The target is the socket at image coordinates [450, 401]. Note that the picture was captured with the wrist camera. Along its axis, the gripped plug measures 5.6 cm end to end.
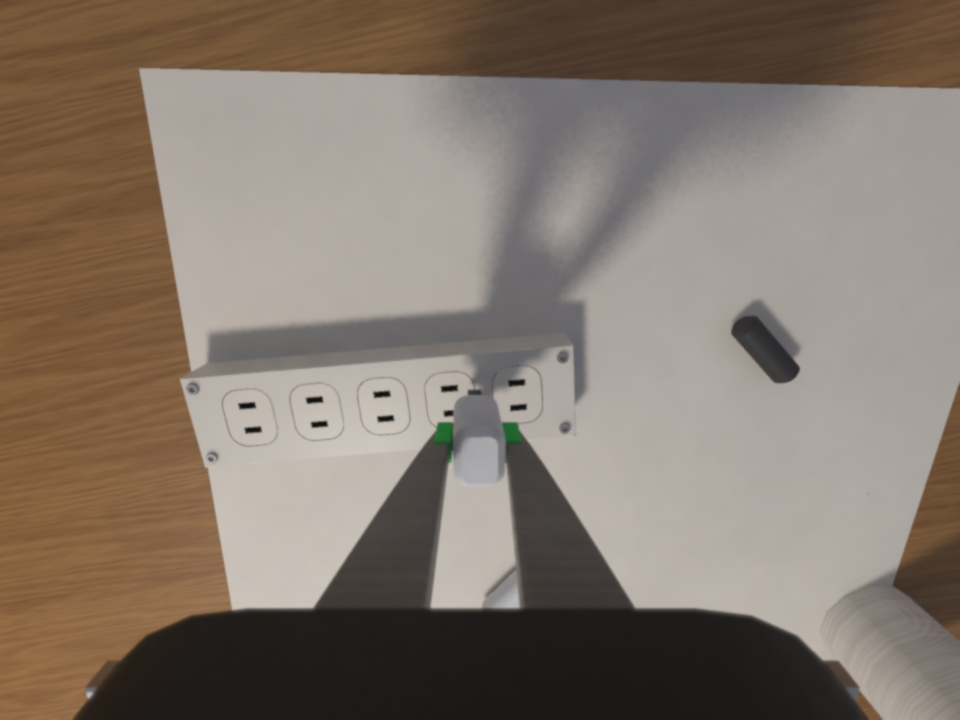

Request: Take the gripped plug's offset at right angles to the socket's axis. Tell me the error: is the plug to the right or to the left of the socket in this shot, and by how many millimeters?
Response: To the right, 11.3 millimeters
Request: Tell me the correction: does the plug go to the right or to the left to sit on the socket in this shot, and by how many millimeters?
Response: To the left, 11.3 millimeters
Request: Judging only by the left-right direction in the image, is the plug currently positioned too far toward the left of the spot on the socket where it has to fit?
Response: No
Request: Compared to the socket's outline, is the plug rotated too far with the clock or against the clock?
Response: with
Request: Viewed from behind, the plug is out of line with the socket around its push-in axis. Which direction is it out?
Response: Clockwise
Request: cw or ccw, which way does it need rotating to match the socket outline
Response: ccw
